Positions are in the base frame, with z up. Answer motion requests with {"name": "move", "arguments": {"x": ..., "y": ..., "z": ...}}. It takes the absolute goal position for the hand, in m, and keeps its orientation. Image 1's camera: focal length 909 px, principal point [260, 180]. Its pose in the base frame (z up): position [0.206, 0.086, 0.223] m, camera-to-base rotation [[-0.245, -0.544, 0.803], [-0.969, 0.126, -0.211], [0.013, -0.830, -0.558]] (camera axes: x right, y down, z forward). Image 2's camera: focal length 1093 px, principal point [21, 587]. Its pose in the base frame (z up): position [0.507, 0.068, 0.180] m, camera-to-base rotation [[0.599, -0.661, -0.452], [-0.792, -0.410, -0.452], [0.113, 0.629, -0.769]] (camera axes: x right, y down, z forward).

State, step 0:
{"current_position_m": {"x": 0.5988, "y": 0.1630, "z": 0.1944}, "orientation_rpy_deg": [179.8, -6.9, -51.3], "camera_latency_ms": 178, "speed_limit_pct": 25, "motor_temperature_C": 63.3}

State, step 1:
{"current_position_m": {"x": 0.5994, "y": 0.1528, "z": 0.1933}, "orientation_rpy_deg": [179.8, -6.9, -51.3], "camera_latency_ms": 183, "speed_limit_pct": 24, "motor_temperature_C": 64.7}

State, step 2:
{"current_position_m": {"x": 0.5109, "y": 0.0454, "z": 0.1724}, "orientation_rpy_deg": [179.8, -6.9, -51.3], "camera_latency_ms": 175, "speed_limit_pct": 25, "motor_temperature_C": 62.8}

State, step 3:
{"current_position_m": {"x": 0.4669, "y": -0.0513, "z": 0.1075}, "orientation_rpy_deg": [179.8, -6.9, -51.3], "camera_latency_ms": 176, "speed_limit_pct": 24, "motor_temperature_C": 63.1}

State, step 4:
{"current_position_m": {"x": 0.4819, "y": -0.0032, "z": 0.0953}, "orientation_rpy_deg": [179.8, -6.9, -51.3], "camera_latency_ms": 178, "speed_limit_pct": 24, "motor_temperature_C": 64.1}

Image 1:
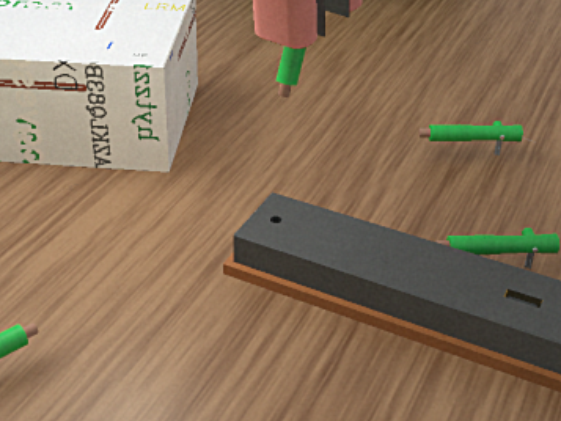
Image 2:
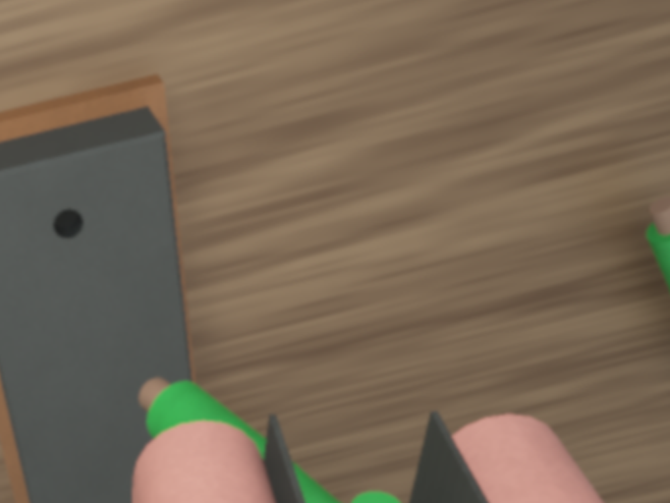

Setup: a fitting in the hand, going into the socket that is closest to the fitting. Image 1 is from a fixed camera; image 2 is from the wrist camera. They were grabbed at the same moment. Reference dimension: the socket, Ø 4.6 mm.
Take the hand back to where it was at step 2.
{"name": "move", "arguments": {"x": 0.5109, "y": 0.0454, "z": 0.1724}}
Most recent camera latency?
178 ms
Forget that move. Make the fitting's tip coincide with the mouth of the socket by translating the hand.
{"name": "move", "arguments": {"x": 0.4806, "y": -0.0014, "z": 0.0428}}
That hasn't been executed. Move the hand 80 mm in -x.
{"name": "move", "arguments": {"x": 0.4019, "y": -0.0032, "z": 0.0953}}
